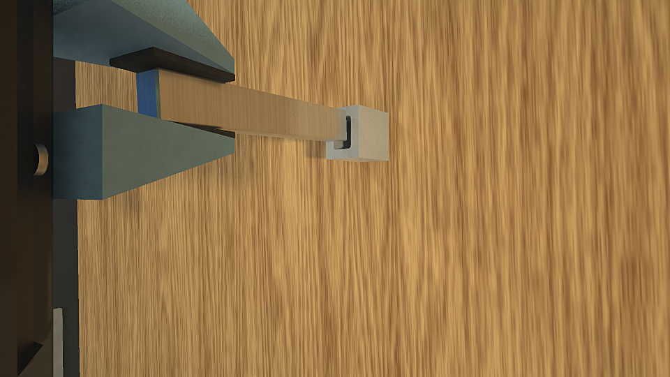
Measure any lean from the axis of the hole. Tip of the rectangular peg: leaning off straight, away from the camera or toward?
Away
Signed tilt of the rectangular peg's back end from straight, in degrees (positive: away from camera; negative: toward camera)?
-8°
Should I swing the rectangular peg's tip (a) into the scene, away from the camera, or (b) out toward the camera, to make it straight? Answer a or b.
b
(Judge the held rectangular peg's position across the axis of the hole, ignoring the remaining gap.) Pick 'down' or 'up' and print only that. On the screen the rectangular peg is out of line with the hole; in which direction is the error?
up
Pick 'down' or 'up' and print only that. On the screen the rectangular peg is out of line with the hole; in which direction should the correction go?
down
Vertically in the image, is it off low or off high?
High
